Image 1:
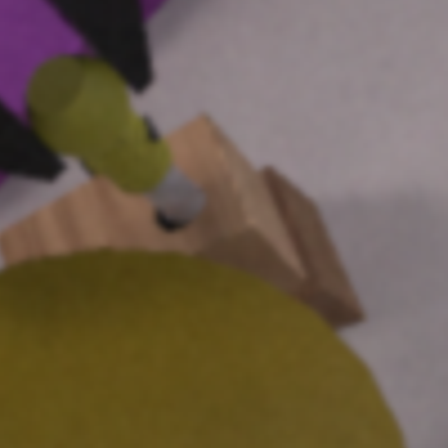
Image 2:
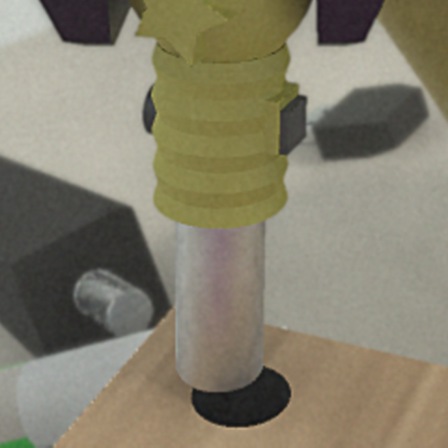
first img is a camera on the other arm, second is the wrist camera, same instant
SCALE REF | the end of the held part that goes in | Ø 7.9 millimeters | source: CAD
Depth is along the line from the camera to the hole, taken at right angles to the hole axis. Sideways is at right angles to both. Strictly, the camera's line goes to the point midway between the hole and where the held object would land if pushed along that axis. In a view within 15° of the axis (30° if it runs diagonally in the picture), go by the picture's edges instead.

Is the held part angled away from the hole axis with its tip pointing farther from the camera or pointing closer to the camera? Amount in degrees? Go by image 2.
closer, 2 deg

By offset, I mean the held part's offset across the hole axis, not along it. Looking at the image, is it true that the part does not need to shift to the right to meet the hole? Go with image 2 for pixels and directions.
No

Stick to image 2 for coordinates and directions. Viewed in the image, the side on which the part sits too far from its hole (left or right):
Left

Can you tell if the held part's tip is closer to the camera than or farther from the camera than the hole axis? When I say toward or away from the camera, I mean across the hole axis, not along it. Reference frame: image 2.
farther

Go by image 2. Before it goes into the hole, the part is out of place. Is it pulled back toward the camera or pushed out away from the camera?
Pushed out

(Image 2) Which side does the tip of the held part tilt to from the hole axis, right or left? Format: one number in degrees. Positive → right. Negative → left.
-2

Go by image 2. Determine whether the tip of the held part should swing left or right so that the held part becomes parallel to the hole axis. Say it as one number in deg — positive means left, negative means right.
-2
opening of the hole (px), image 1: (175, 210)
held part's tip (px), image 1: (185, 204)
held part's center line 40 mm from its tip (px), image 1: (75, 103)
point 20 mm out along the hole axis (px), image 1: (123, 159)
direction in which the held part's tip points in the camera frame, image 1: [0.34, 0.30, 0.89]
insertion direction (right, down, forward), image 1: [0.35, 0.34, 0.87]
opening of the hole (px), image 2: (241, 394)
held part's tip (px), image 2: (219, 367)
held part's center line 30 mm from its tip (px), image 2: (221, 60)
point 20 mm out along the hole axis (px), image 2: (237, 199)
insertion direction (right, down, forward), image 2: [-0.02, 0.94, 0.34]
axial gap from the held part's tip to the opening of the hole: 1 mm
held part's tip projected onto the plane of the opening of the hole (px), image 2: (220, 381)
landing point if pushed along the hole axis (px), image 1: (188, 207)

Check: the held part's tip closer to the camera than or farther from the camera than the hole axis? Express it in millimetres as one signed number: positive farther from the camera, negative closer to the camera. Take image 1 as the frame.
-2

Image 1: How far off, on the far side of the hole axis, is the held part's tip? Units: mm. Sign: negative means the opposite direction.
-2
